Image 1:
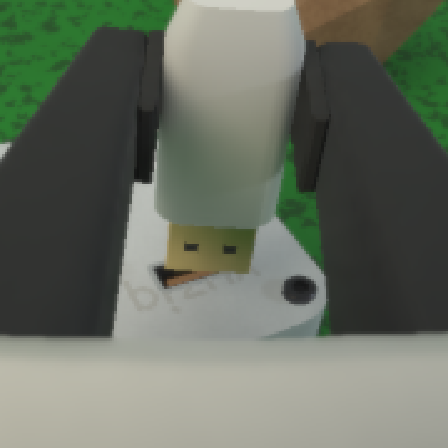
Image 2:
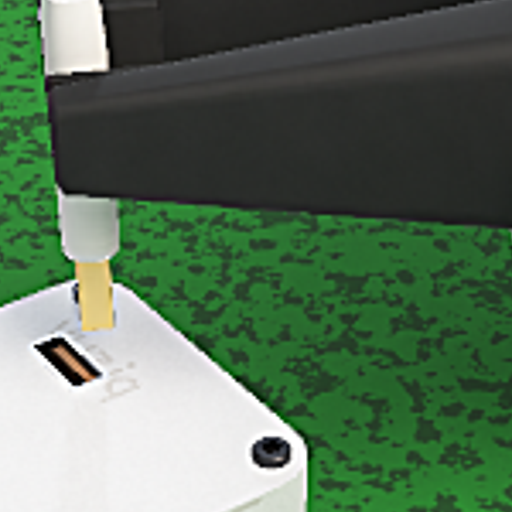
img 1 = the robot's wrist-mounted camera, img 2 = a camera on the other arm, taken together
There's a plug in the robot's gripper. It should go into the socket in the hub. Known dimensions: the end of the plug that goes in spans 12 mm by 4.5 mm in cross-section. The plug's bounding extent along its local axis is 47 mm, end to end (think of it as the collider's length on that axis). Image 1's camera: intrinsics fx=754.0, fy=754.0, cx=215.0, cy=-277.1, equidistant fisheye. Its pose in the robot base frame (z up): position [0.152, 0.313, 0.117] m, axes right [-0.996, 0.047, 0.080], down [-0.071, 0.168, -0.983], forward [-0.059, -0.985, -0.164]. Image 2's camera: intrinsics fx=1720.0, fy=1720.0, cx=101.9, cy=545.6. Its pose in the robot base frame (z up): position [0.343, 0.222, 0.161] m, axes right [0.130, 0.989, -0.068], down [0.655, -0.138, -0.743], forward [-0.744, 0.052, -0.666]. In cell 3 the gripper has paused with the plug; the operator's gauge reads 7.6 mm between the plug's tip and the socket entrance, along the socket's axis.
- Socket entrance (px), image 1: [194, 268]
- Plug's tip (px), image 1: [207, 261]
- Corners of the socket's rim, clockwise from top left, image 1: [152, 268], [223, 248], [236, 267], [164, 289]
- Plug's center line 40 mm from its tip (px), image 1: [234, 48]
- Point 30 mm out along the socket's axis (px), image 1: [209, 132]
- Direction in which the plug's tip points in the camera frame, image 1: [-0.08, 0.98, 0.17]
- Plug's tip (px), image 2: [95, 306]
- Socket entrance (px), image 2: [67, 361]
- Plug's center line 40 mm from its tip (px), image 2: [73, 36]
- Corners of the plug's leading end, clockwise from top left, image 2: [76, 284], [108, 281], [115, 329], [82, 332]
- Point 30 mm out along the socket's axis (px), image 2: [48, 173]
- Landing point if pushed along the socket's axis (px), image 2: [99, 351]
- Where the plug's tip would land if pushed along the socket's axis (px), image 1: [203, 291]
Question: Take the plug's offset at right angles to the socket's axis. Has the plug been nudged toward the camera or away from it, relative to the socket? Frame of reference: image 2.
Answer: Away from it
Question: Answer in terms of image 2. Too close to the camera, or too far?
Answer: Too far.
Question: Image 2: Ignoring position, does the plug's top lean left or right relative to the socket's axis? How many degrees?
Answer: 0°
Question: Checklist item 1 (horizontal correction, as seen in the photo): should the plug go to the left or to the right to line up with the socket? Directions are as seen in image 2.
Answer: Left
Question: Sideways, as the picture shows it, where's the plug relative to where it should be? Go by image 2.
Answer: Too far right
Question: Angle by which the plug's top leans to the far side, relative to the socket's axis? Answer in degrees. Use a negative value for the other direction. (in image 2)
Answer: 0
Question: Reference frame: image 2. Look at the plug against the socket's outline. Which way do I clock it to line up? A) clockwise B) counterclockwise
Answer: B
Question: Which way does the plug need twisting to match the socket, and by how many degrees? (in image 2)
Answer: Counterclockwise, 27°
